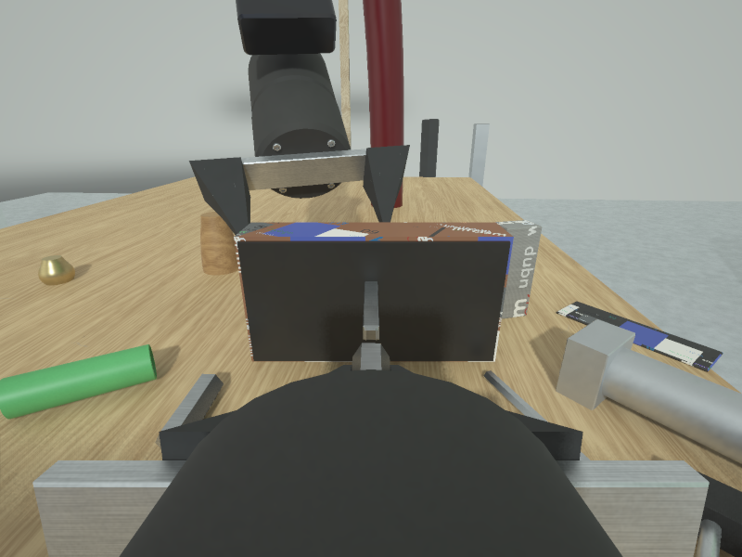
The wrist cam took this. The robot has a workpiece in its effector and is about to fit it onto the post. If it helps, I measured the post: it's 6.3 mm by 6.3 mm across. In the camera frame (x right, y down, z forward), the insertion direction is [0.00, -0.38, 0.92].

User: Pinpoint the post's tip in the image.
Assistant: x=371, y=334
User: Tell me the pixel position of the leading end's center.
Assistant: x=371, y=356
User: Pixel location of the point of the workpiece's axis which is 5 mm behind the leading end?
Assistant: x=371, y=365
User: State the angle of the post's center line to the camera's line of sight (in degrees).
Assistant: 31
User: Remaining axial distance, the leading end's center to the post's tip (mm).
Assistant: 14.6 mm
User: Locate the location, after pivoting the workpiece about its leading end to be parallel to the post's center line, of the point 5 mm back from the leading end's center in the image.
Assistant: x=371, y=365
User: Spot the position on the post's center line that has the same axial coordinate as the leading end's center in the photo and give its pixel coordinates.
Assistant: x=371, y=356
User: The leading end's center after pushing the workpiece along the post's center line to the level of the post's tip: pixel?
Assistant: x=371, y=334
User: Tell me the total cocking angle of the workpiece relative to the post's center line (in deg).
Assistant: 0
